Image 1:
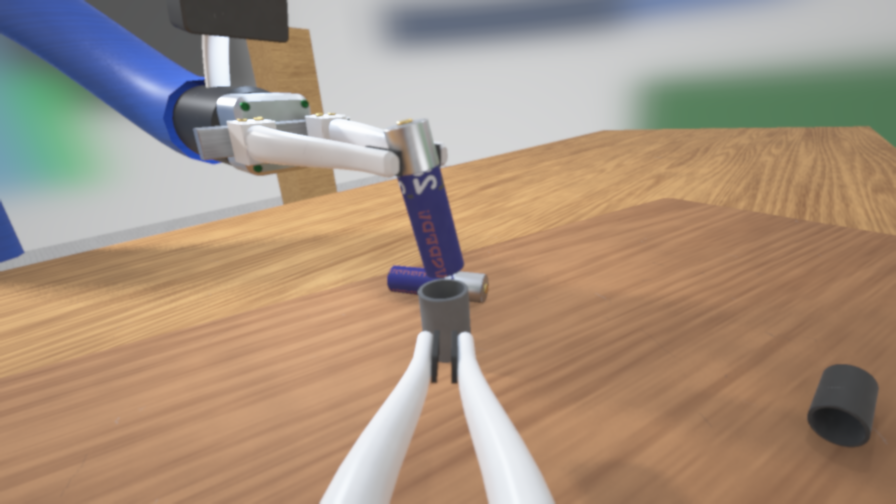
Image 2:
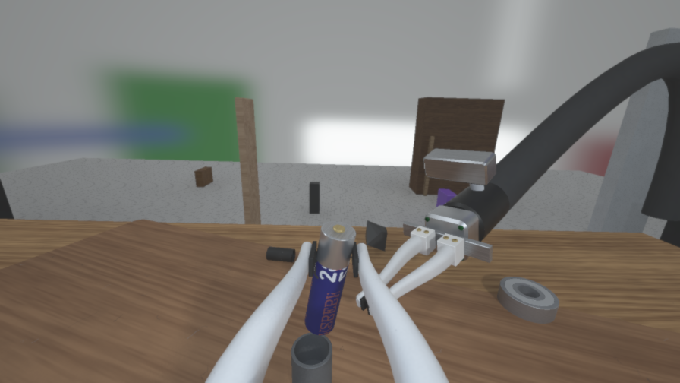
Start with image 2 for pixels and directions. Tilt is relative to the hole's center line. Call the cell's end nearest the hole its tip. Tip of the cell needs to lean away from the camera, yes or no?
No
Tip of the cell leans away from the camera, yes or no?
Yes
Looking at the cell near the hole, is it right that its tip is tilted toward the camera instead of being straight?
No
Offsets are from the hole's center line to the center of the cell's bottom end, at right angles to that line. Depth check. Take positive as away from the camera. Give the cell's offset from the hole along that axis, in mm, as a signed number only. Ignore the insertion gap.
+6
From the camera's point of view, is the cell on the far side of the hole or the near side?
The far side
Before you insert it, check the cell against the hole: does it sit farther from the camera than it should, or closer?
Farther
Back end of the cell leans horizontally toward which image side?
Right
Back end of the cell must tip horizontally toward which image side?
Left
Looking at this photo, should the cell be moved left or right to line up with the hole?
It should be moved left.
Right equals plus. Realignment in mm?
-4 mm
